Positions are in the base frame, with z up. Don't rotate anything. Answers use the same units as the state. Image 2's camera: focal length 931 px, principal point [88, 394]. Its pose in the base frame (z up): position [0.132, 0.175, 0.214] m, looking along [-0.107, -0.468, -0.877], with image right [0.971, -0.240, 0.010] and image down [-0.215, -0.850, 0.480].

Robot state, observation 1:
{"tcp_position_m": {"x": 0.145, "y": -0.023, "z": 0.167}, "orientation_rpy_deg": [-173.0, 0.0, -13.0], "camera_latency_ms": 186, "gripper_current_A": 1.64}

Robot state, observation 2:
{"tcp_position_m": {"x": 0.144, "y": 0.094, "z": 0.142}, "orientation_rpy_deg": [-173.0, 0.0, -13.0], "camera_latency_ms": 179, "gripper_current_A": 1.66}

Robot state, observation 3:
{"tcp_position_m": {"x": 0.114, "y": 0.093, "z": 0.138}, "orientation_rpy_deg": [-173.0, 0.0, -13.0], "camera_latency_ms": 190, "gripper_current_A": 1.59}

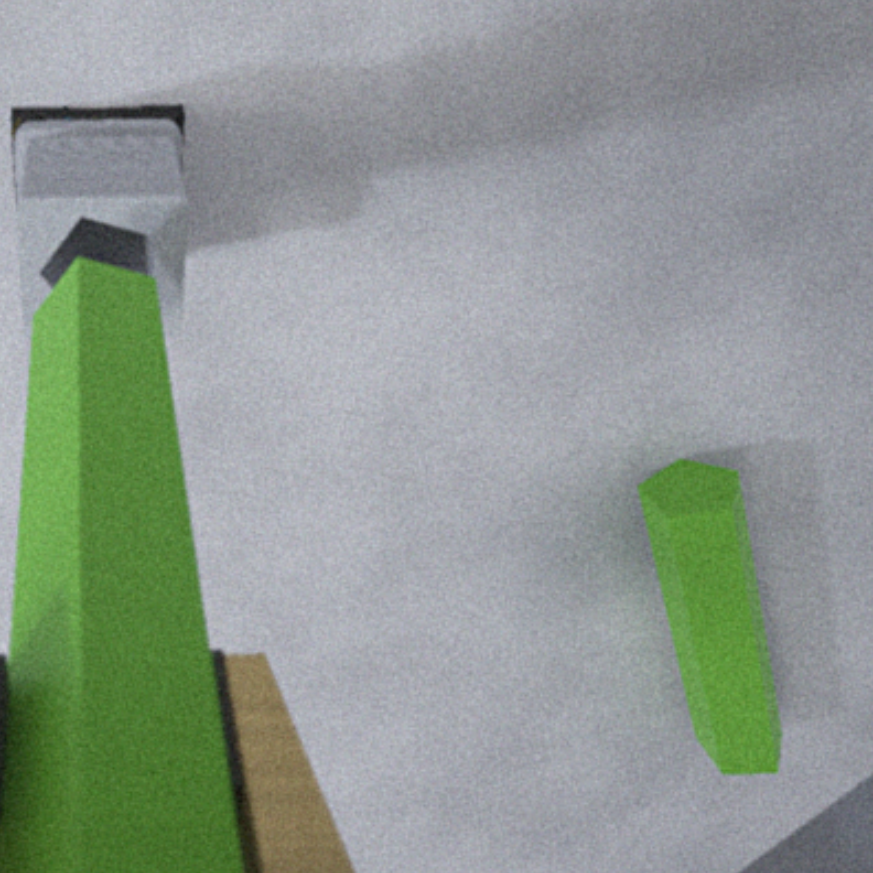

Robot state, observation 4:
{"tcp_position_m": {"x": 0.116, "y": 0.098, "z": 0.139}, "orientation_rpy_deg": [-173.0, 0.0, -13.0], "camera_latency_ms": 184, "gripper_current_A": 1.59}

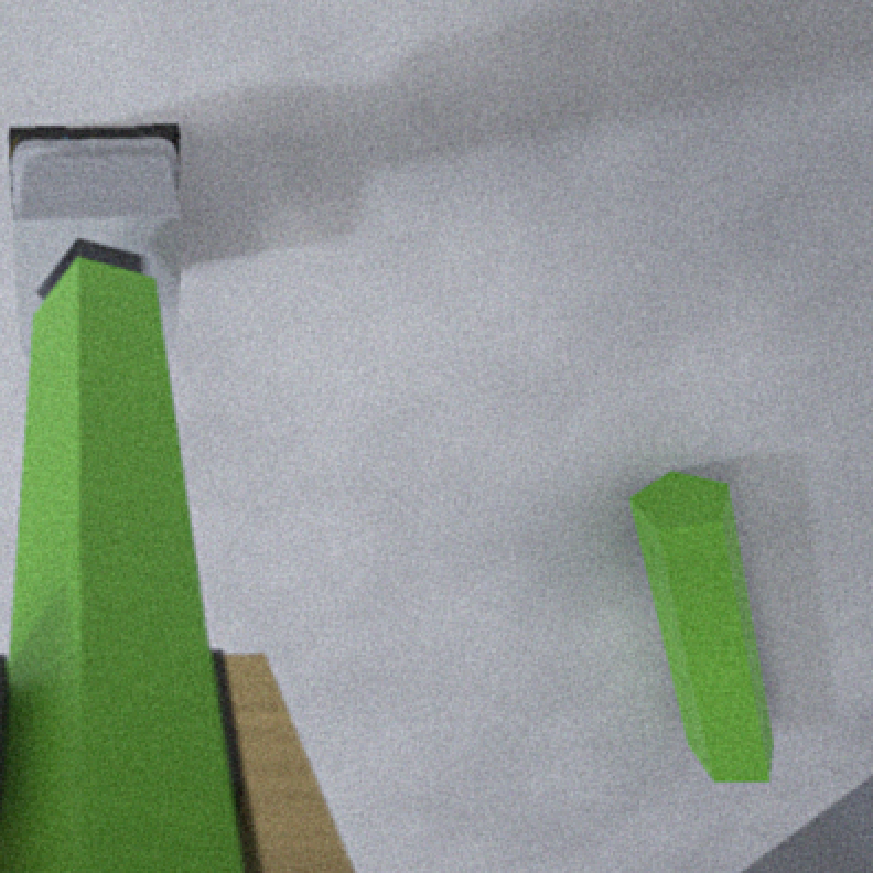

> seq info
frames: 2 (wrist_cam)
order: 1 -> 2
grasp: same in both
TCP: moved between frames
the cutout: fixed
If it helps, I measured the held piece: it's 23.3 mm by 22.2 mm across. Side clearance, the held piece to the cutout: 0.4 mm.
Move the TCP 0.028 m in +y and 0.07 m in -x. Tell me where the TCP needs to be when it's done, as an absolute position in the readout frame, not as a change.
{"x": 0.046, "y": 0.126, "z": 0.139}

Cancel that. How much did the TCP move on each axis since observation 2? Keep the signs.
{"x": -0.028, "y": 0.004, "z": -0.003}
